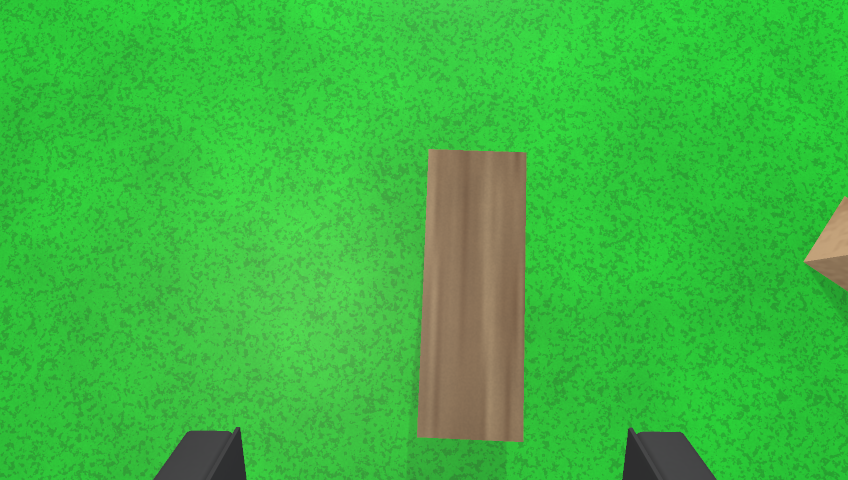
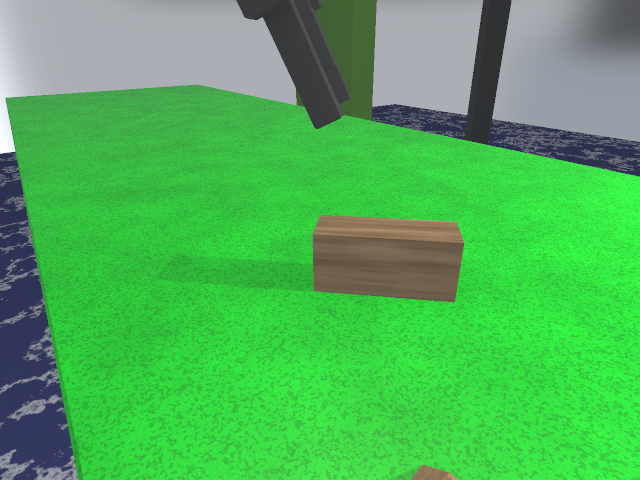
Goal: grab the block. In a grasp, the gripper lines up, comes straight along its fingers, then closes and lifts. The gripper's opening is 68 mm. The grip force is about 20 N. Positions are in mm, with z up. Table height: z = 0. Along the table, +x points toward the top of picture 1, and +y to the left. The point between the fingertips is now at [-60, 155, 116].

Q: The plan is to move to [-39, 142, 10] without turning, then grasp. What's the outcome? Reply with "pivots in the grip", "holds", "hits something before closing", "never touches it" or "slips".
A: holds

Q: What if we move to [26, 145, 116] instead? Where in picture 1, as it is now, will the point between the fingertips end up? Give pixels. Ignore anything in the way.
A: [478, 22]
